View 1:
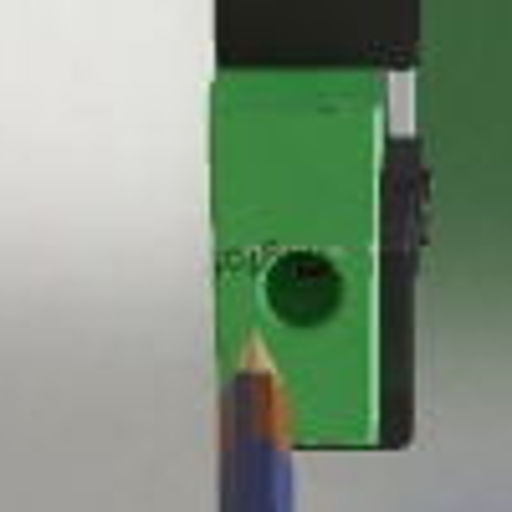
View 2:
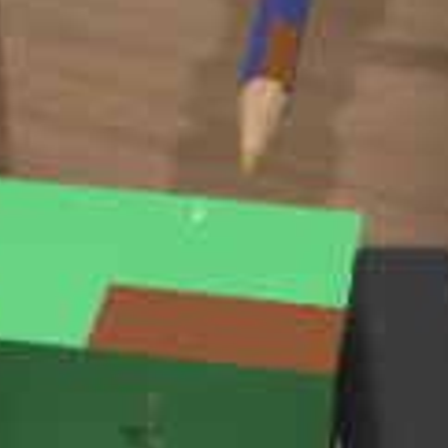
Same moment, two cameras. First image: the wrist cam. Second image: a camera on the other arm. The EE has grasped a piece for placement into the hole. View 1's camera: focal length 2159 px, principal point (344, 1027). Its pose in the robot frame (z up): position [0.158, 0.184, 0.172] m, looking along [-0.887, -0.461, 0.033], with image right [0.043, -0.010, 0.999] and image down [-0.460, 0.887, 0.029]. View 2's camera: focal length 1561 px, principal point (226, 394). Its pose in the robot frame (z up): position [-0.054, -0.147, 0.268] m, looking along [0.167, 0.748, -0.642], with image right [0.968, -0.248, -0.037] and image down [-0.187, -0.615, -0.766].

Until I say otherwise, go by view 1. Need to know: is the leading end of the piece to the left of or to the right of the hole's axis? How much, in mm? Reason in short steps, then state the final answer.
Leading end at (254, 332), hole at (302, 291)
Gap along the axis ≈ 26.7 mm
Pushed straight in, it lands at (265, 246)
Its miss has a component of 41.2 px left
Scale that way ≈ 8.45 px/mm
Offset = 41.2 / 8.45 = 4.9 mm
Final answer: left, 4.9 mm

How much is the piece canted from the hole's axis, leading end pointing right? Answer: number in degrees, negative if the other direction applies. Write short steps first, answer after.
Leading end at (254, 332)
30 mm back along its center line: (255, 456)
If it were straight, that would be at (239, 448)
The difference has a component of 16.9 px right
At about 10.28 px/mm, that's 16.9 / 10.28 = 1.6 mm
Its back end leans asin(1.6 / 30) = 3° that way, so its leading end points left
Final answer: -3

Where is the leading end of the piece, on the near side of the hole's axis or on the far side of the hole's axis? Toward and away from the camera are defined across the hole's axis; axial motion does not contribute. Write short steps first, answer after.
View 1: leading end at (254, 332), hole at (302, 291)
View 2: leading end at (246, 174), hole at (159, 263)
Let g be the gap along the axis, d the offset away from view 1's camera, and s the offset to the right in view 1
s ≈ -4.9 mm
In view 1 it looks 4.7 mm out along the axis: 0.35 g + 0.94 d + 0.02 s = 4.7
In view 2 it looks 13.6 mm out along the axis: 0.59 g - 0.33 d + 0.74 s = 13.6
Solving: g = 26.5 mm, d = -4.8 mm
Final answer: near side

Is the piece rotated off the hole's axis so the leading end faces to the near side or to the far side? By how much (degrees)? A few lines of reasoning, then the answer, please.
If it were straight, the piece would be seen about 21° from end-on
It's seen about 23° from end-on
Its back end leans 23 - 21 = 2° to the far side, so its leading end points to the near side
Final answer: near side, 2 degrees
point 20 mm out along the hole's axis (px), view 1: (296, 356)
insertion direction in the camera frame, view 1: [0.02, -0.63, 0.78]
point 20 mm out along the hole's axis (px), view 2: (192, 168)
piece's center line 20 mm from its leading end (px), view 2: (265, 88)
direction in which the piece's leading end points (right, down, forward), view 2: [-0.14, 0.66, -0.74]
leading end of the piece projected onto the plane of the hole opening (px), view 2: (208, 301)

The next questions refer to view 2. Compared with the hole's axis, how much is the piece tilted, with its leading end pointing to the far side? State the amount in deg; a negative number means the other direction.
2

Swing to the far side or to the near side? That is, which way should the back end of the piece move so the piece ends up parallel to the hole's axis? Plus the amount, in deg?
far side, 2 degrees
